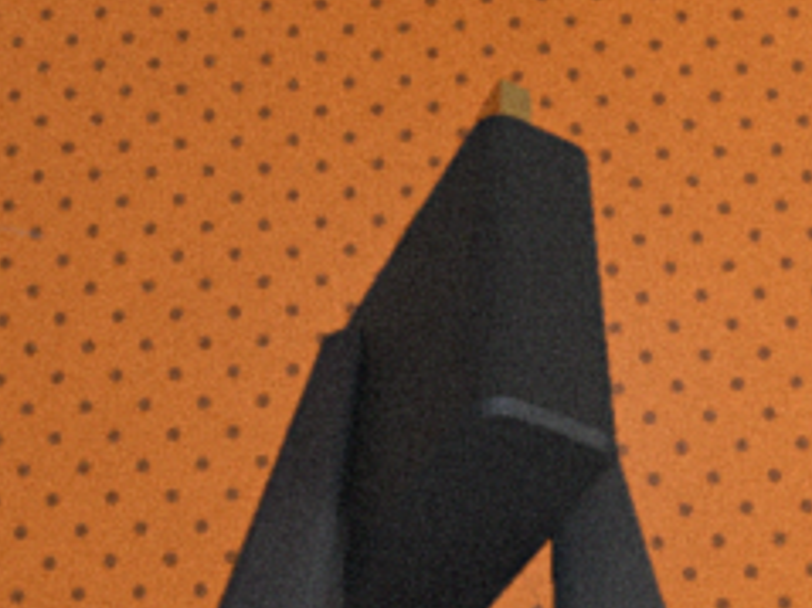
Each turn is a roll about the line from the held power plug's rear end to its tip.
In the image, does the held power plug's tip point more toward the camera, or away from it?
away

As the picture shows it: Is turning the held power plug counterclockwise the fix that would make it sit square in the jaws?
yes

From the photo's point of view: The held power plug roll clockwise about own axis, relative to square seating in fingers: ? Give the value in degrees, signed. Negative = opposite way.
29.7
